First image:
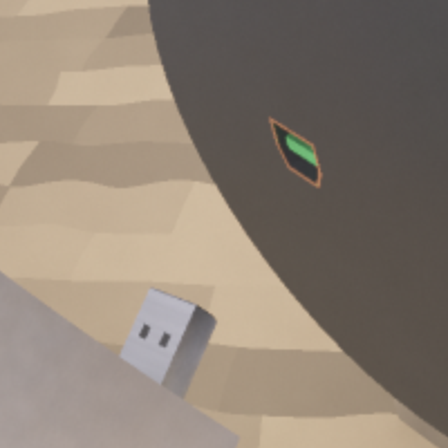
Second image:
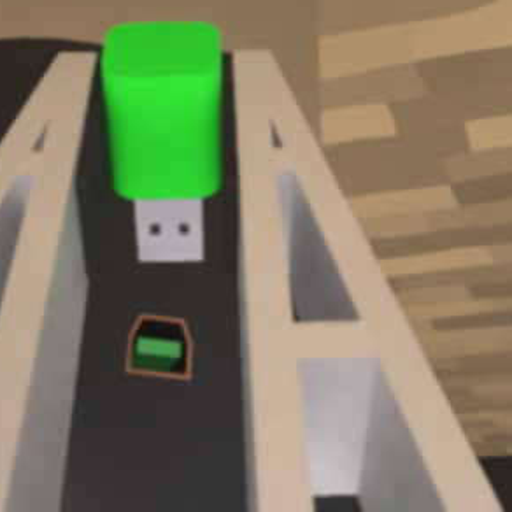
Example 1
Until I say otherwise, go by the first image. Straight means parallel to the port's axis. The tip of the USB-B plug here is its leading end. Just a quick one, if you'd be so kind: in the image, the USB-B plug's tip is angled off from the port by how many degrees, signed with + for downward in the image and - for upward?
-27°
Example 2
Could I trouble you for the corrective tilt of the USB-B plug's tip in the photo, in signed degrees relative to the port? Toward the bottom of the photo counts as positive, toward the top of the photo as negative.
+27°
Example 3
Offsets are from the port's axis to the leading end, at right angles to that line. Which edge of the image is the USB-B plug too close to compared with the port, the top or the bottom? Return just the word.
bottom
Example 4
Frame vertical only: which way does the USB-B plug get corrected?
Toward the top
